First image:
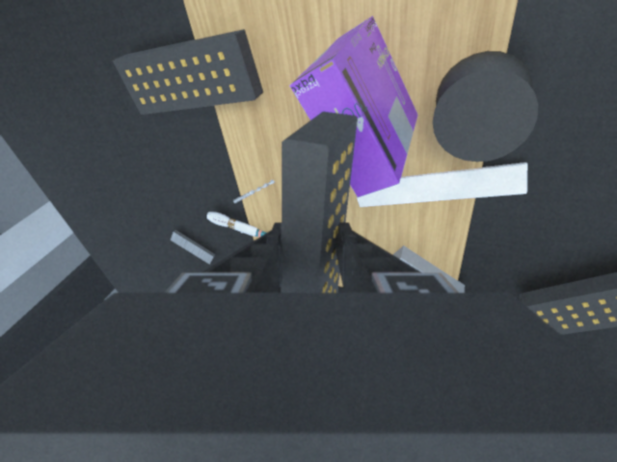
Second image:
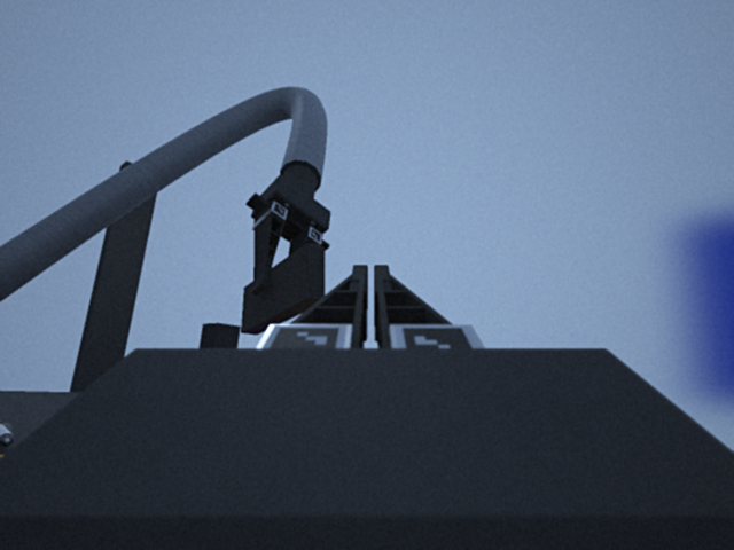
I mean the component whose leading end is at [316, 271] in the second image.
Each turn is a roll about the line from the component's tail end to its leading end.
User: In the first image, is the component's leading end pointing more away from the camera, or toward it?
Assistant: away

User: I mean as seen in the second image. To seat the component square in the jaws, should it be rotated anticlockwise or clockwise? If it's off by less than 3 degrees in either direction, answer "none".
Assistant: clockwise

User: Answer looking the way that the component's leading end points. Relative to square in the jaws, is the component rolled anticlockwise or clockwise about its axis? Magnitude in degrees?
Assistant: clockwise, 18 degrees
